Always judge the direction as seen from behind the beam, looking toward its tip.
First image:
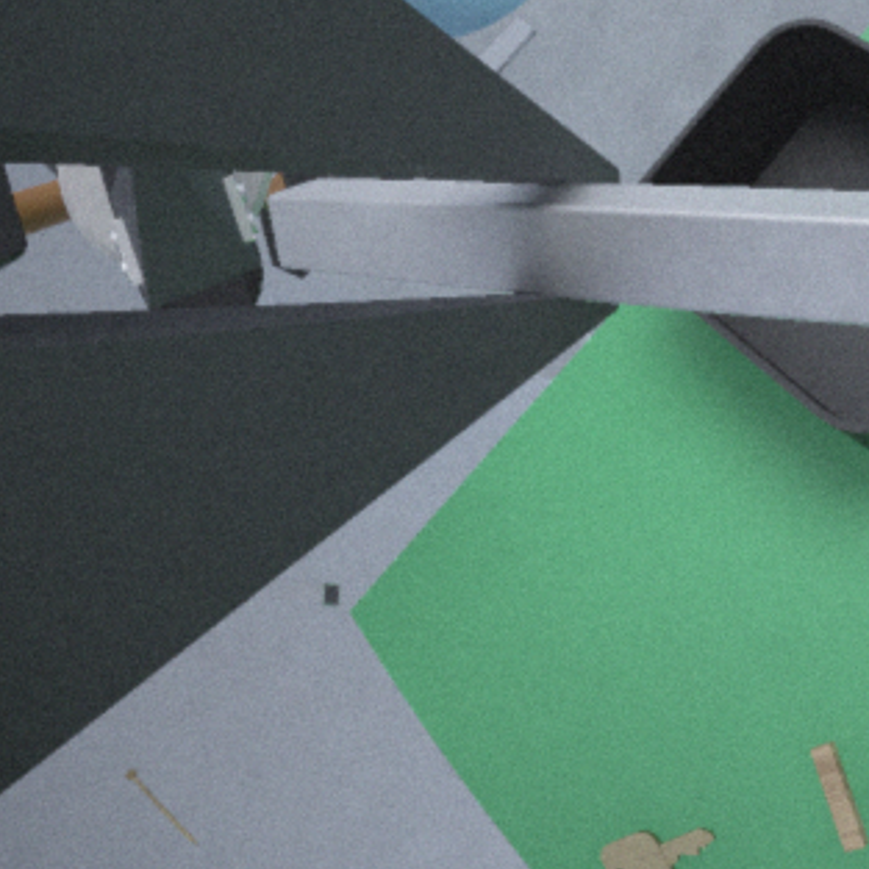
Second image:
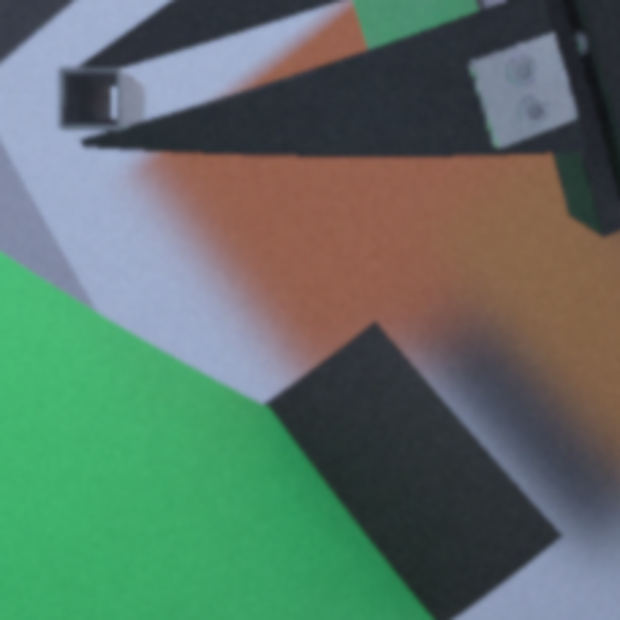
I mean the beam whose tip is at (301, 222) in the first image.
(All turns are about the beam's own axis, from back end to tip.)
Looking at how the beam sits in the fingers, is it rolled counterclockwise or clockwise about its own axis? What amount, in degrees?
counterclockwise, 17°
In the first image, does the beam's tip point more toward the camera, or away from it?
away
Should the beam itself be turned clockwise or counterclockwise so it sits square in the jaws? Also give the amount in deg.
clockwise, 17°
